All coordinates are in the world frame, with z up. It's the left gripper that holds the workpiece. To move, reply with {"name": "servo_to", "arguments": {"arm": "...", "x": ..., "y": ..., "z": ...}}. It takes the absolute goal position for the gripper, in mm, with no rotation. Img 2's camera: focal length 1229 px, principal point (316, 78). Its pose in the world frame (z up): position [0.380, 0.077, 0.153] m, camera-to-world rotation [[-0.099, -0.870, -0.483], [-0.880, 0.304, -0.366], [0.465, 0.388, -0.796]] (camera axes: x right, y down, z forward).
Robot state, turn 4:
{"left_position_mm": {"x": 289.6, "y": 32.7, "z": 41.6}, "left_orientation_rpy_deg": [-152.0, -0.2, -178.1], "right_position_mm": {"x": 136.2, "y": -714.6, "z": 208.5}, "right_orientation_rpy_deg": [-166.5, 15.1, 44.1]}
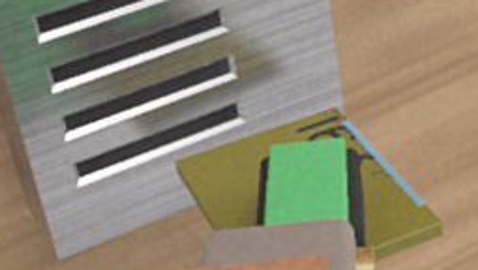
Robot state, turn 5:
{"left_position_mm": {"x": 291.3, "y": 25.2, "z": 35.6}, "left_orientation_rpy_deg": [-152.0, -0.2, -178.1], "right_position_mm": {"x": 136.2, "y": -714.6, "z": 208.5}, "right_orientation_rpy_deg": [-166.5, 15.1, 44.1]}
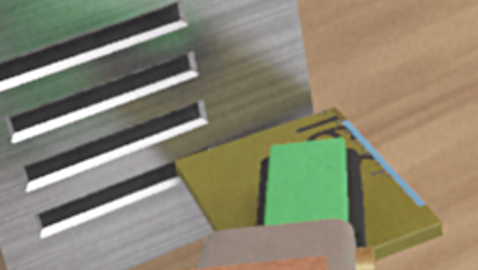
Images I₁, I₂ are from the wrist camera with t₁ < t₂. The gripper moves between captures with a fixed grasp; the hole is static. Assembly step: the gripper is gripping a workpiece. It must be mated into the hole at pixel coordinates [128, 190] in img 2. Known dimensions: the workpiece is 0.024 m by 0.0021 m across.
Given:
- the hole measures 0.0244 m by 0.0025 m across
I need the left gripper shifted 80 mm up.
{"name": "servo_to", "arguments": {"arm": "left", "x": 291.3, "y": 25.2, "z": 115.6}}
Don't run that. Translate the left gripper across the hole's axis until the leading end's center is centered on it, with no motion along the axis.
{"name": "servo_to", "arguments": {"arm": "left", "x": 289.7, "y": 44.2, "z": 35.6}}
